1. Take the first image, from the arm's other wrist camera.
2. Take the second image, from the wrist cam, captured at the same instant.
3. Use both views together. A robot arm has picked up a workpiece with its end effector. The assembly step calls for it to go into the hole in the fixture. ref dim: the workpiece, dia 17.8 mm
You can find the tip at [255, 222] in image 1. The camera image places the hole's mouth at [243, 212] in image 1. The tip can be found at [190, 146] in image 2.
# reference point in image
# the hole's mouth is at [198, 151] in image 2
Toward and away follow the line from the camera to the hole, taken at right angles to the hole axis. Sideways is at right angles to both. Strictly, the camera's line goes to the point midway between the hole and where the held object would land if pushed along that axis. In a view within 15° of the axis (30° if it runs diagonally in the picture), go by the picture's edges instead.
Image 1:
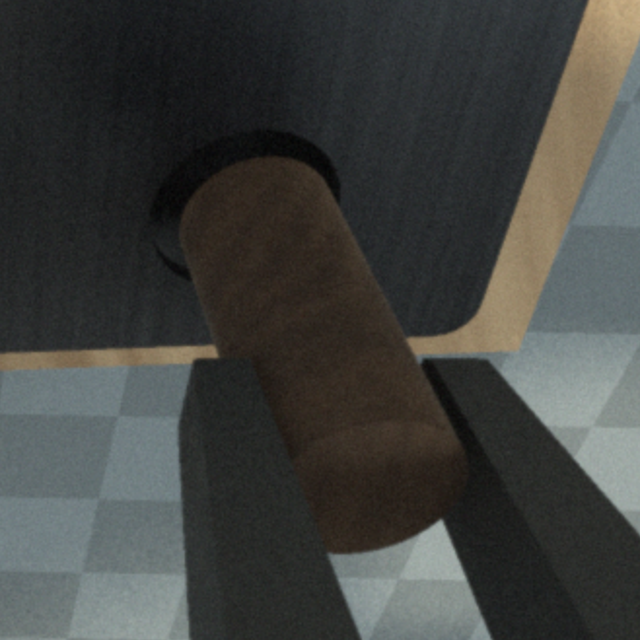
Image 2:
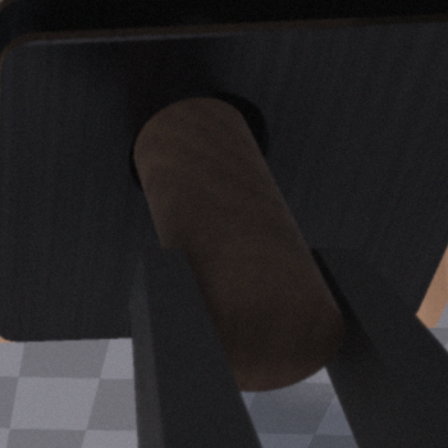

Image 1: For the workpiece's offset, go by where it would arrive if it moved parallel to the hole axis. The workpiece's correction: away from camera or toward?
Toward the camera.
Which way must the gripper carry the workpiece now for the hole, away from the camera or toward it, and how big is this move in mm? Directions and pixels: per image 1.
Toward the camera, 1.8 mm.
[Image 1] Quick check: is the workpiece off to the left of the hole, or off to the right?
It's off to the right.
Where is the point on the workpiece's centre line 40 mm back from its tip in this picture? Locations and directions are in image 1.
[354, 458]
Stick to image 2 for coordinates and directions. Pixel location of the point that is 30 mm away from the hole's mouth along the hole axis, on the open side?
[250, 275]
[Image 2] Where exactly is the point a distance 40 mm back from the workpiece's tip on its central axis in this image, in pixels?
[261, 321]
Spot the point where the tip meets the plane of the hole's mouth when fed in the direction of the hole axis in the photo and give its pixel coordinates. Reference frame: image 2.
[190, 145]
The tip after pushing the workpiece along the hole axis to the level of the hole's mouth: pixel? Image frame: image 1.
[254, 221]
